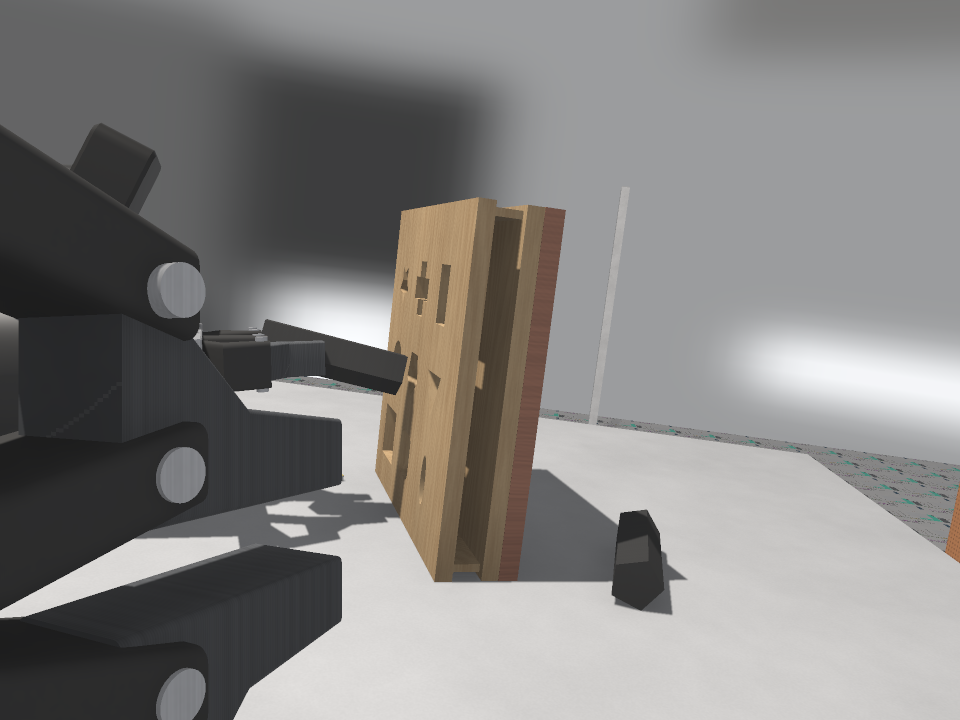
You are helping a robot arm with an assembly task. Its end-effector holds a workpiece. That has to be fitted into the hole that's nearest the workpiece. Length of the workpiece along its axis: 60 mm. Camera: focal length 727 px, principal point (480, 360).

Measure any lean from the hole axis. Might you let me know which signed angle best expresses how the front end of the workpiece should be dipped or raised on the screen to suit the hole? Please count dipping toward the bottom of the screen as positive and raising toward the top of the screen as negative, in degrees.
-10.3°
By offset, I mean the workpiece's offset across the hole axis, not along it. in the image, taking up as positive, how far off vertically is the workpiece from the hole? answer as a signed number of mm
-0.8 mm
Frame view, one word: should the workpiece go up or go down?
up
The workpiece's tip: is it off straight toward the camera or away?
Toward, by 3.8°.
